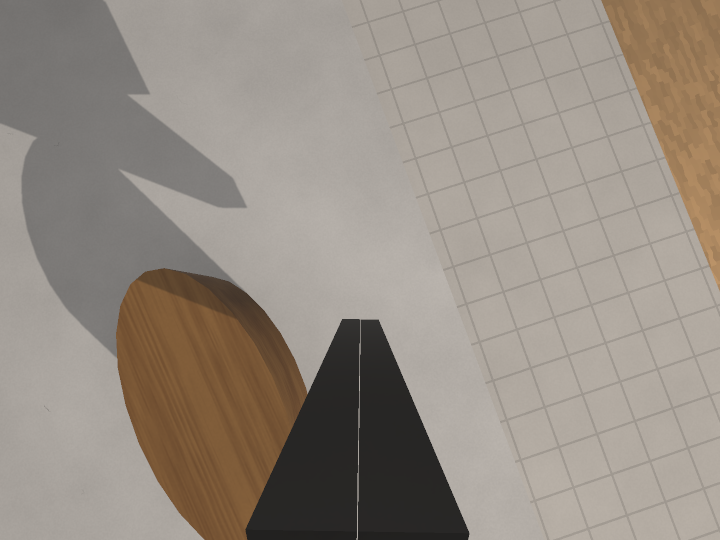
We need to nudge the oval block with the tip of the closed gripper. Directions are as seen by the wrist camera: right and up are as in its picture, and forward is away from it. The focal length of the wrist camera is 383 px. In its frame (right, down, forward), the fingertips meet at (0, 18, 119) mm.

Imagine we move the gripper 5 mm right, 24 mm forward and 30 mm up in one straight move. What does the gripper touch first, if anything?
Nothing

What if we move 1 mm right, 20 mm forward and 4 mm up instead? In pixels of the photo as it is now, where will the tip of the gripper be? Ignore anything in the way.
(364, 306)

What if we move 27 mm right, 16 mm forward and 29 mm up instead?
(437, 237)
